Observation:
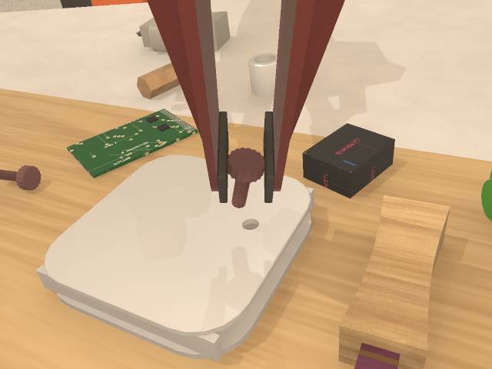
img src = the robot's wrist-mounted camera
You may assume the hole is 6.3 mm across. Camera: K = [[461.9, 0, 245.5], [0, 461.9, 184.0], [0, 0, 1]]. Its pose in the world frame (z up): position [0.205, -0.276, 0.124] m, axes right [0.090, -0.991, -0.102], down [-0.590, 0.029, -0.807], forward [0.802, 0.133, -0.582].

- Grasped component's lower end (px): (238, 203)
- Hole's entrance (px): (250, 224)
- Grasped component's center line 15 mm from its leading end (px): (244, 172)
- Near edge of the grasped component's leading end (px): (238, 208)
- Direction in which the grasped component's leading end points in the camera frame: [-0.14, 0.69, 0.71]
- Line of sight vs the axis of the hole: 49.5°
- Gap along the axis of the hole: 12.5 mm
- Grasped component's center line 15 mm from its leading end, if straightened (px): (233, 167)
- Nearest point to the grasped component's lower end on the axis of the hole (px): (247, 197)
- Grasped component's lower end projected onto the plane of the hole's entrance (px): (242, 230)

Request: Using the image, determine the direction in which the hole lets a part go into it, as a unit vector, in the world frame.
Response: [0.00, 0.00, -1.00]

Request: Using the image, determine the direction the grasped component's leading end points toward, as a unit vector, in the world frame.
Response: [0.15, 0.25, -0.96]

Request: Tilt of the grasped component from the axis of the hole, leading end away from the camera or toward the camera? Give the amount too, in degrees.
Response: 11.3° away

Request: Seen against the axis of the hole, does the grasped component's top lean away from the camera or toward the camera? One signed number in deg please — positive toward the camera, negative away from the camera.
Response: 11.3

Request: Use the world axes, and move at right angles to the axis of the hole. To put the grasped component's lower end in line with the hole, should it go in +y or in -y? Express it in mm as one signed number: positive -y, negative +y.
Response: 2.7

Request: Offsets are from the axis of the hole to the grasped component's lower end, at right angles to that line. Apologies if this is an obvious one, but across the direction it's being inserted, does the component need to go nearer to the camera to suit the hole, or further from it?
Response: further

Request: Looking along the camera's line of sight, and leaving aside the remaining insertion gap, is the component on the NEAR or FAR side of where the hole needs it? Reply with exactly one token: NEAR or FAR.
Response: NEAR

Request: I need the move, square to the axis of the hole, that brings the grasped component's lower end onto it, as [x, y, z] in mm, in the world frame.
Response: [3.2, -2.7, 0.0]

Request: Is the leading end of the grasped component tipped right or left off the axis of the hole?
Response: Left

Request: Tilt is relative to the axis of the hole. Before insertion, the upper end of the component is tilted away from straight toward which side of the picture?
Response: Right
